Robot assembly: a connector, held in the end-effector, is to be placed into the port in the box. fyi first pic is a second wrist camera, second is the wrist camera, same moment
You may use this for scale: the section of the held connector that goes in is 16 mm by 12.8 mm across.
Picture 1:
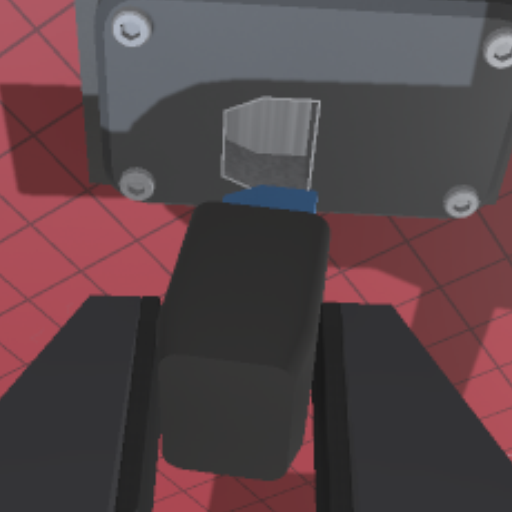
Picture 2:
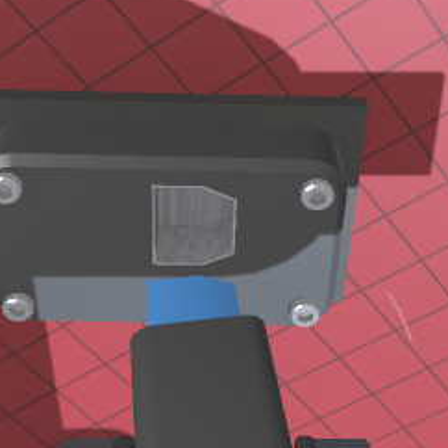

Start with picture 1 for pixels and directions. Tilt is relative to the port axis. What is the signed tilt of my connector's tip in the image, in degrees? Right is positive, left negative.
8°
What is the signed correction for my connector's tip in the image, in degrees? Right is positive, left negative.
-8°
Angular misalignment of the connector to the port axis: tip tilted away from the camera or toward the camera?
away
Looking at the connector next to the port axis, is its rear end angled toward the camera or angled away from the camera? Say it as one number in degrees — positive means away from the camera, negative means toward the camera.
-5
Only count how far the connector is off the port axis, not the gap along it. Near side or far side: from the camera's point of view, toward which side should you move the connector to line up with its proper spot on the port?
Near side
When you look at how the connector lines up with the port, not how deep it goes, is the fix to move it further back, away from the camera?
No
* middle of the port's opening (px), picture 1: (268,146)
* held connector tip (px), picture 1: (268,232)
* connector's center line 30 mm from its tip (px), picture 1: (234,378)
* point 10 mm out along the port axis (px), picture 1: (268,187)
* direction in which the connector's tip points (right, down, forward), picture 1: [0.15, -0.69, 0.70]
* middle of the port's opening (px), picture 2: (194,226)
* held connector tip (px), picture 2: (190,312)
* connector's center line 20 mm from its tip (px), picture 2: (207,444)
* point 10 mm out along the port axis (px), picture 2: (192,270)
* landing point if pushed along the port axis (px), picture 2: (193,222)
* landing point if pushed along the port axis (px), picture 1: (268,151)
